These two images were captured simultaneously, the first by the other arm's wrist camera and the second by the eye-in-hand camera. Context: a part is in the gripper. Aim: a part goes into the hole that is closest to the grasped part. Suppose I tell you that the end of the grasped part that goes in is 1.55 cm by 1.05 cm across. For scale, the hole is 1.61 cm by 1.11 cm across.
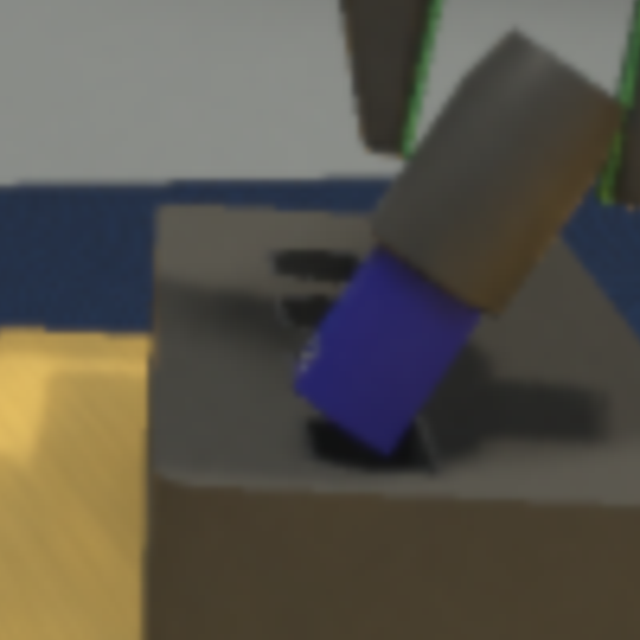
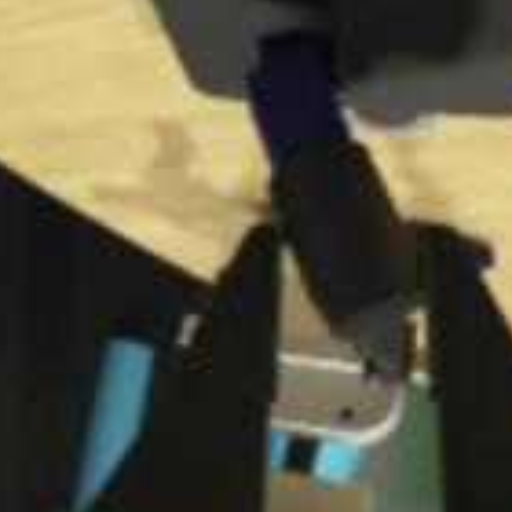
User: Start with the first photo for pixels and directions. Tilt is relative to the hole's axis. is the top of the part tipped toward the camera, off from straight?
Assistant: no
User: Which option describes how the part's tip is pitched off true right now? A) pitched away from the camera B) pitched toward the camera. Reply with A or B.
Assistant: B
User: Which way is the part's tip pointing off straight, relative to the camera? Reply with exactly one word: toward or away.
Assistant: toward
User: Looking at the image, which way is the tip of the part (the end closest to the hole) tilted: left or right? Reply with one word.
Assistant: left
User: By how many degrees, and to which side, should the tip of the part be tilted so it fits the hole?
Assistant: 29° to the right
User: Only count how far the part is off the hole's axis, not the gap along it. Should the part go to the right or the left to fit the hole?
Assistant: It should go to the right.
